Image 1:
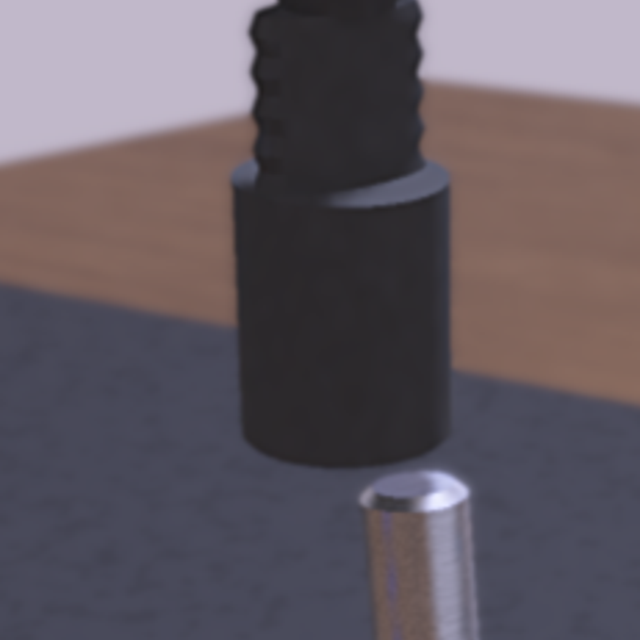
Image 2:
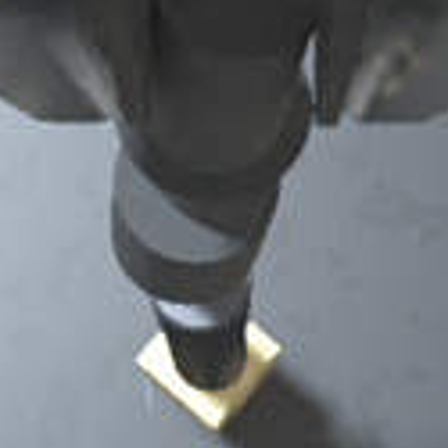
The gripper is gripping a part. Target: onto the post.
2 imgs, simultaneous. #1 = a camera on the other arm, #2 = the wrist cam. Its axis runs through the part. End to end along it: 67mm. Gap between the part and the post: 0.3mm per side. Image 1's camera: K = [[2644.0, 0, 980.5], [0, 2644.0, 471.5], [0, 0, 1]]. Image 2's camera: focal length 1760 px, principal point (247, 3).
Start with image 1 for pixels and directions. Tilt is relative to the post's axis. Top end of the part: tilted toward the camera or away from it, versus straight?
Toward

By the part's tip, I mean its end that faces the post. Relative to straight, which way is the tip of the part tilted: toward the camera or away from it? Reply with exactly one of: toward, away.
away

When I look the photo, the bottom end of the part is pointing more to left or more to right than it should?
left

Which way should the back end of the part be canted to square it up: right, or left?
It should be canted left.

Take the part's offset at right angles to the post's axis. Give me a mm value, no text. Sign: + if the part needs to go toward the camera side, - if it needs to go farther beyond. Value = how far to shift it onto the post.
1.2

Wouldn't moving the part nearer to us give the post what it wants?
Yes

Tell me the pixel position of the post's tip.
(413, 484)

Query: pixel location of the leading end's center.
(347, 431)

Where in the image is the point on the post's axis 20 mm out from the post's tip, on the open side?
(392, 212)

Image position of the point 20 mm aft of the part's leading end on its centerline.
(341, 162)

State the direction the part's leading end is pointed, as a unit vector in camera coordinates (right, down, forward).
[-0.07, 0.92, 0.38]

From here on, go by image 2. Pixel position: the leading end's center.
(186, 231)

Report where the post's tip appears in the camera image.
(189, 193)

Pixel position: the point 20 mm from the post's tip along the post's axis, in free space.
(184, 152)

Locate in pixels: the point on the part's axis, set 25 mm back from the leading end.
(201, 161)

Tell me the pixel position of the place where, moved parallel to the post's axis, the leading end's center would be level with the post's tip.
(187, 237)

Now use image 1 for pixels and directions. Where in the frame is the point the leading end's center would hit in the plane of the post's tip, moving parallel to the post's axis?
(352, 483)

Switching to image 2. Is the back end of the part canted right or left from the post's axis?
right
